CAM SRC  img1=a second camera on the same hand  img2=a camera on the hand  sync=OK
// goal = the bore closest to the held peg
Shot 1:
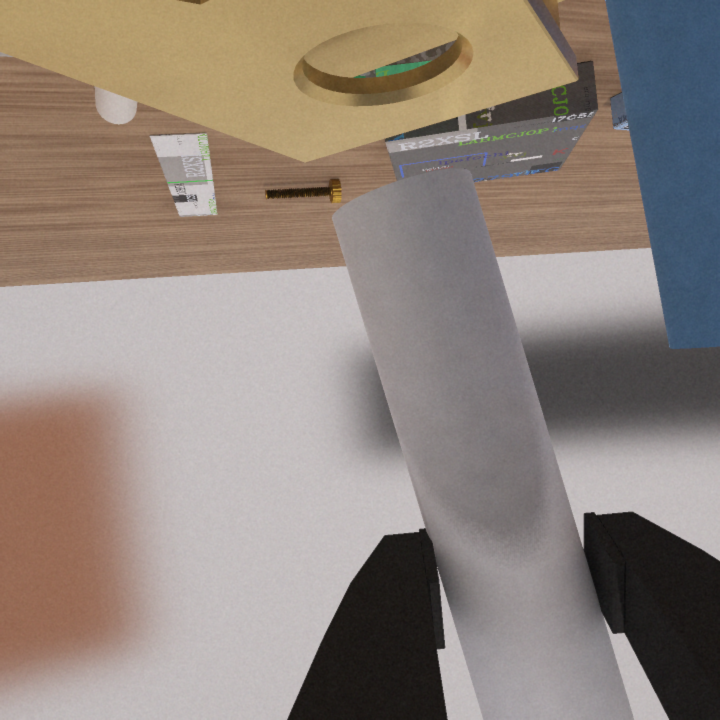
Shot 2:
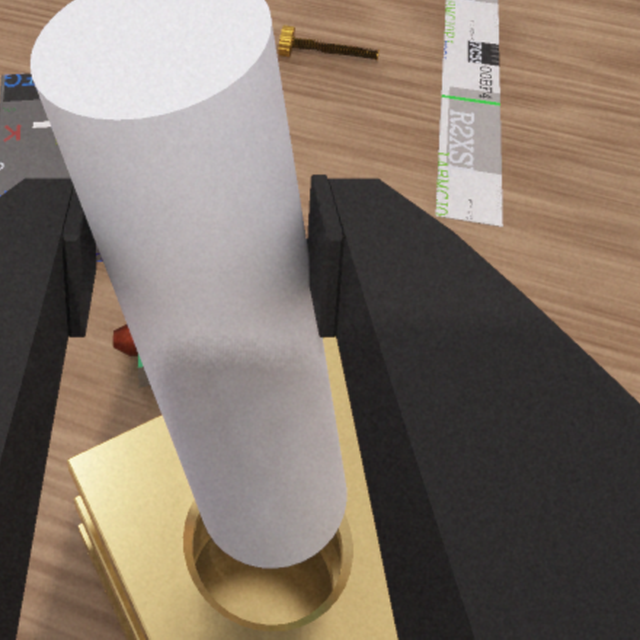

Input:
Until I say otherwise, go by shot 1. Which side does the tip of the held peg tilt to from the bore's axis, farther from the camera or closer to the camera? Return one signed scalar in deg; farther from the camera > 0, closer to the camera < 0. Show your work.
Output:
If it were straight, the held peg would be seen about 77° from end-on
It's seen about 78° from end-on
Its rear end leans 78 - 77 = 1° farther from the camera, so its tip points closer to the camera
=> -1

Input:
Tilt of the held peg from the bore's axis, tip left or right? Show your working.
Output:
Tip at x=400, y=197
50 mm back along its center line: x=476, y=450
If it were straight, that would be at x=429, y=460
The difference has a component of 48.9 px right
At about 5.33 px/mm, that's 48.9 / 5.33 = 9.2 mm
Its rear end leans asin(9.2 / 50) = 11° that way, so its tip points left
=> Left

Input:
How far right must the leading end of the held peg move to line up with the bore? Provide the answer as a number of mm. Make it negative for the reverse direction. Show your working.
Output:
Tip at x=400, y=197, bore at x=382, y=70
Gap along the axis ≈ 25.2 mm
Pushed straight in, it lands at x=386, y=64
Its miss has a component of 4.4 px right
Scale that way ≈ 5.28 px/mm
Offset = 4.4 / 5.28 = 0.8 mm
=> -0.8

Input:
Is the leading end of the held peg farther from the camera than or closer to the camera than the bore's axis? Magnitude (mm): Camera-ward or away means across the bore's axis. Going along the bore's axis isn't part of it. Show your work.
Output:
Shot 1: tip at x=400, y=197, bore at x=382, y=70
Shot 2: tip at x=272, y=492, bore at x=267, y=540
Let g be the gap along the axis, d the offset away from shot 1's camera, and s the offset to the right in shot 1
s ≈ 0.8 mm
In shot 1 it looks 22.3 mm out along the axis: 0.92 g + 0.4 d = 22.3
In shot 2 it looks 8.1 mm out along the axis: 0.4 g + 0.89 d - 0.21 s = 8.1
Solving: g = 25.1 mm, d = -2.0 mm
=> 2.0 mm closer

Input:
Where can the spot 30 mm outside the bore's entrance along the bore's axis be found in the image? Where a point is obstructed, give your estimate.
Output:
x=399, y=225

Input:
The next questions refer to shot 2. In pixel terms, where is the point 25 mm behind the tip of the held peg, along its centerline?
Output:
x=252, y=420

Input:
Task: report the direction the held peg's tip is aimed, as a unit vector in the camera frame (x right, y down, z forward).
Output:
[0.18, 0.74, 0.65]

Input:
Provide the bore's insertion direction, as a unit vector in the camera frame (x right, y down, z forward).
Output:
[0.00, 0.74, 0.67]

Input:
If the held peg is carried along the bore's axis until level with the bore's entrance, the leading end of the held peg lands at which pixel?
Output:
x=264, y=551
